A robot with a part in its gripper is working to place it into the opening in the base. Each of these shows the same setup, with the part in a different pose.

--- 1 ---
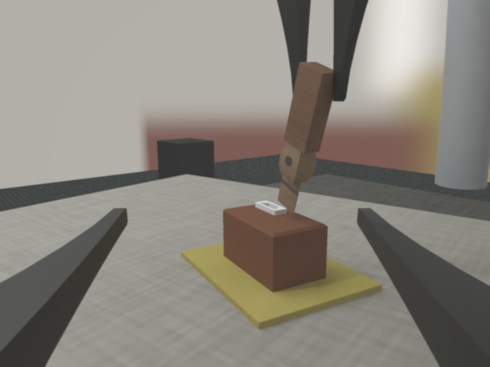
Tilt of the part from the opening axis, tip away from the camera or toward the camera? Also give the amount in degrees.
19° away
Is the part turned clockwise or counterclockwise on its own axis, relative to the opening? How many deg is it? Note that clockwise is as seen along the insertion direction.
4° counterclockwise
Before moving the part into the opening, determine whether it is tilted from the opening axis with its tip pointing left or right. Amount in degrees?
10° left
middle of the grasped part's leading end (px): (287, 206)

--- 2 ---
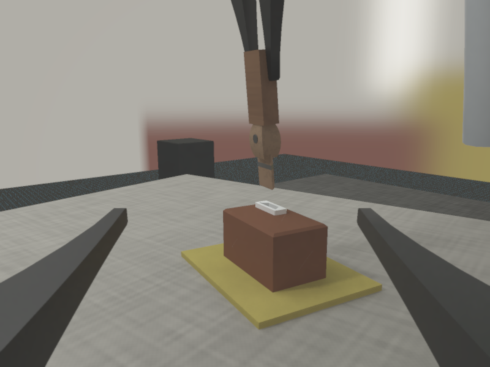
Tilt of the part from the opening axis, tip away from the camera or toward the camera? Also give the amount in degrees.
4° away
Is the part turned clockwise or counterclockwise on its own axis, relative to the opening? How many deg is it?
0°
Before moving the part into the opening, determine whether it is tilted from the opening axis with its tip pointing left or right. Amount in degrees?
4° right
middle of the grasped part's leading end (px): (268, 187)

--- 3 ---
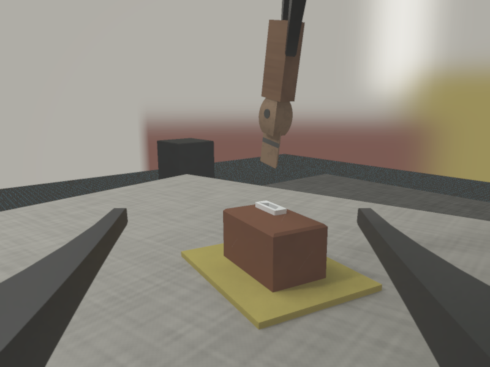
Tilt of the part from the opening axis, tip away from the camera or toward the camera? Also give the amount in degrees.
9° away
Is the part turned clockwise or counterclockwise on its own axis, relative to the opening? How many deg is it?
6° counterclockwise
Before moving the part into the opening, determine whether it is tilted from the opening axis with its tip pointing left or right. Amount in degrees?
6° left
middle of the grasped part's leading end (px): (269, 164)

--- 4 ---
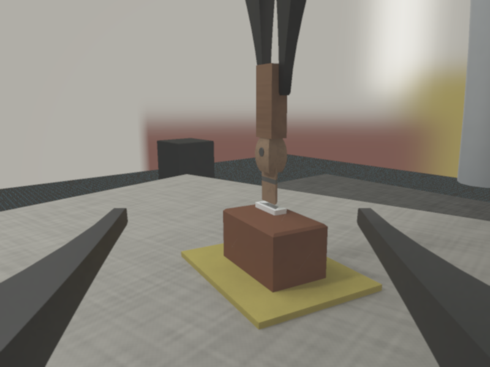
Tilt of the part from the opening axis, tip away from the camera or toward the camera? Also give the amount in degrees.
0°
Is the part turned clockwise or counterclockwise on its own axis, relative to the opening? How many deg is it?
0°
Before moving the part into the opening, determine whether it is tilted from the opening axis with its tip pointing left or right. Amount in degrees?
0°
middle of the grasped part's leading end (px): (270, 202)

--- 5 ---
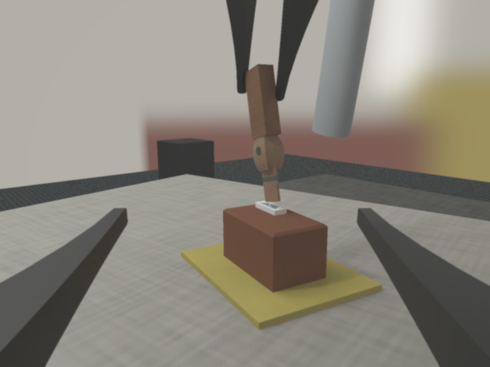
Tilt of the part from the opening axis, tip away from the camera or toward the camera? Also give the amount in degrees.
12° toward
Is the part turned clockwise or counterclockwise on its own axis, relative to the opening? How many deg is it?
1° clockwise
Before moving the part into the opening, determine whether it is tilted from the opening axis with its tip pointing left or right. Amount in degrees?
7° right
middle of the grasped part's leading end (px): (273, 201)

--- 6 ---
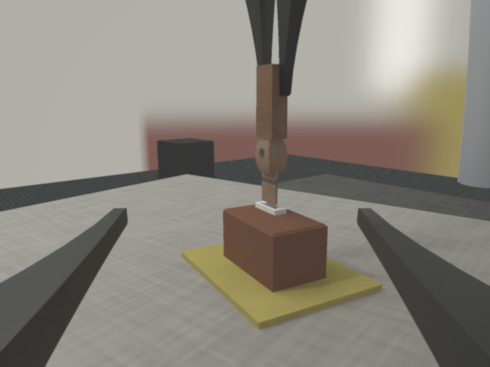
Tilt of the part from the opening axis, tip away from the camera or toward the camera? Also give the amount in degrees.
0°
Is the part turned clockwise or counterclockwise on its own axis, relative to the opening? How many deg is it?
0°
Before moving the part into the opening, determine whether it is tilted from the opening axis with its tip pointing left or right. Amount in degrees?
0°
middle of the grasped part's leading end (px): (270, 202)

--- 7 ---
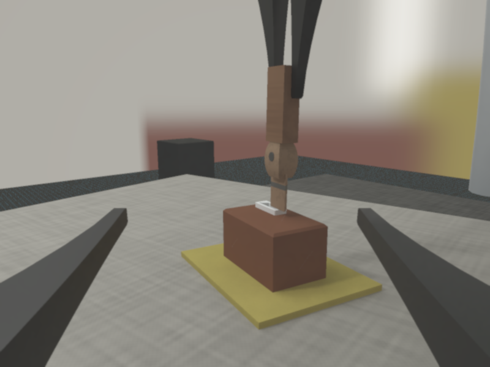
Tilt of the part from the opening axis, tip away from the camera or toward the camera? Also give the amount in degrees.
1° toward
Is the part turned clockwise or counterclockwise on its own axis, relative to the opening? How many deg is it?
1° clockwise
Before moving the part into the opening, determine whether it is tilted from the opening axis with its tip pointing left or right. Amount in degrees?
1° left
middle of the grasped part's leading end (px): (279, 208)
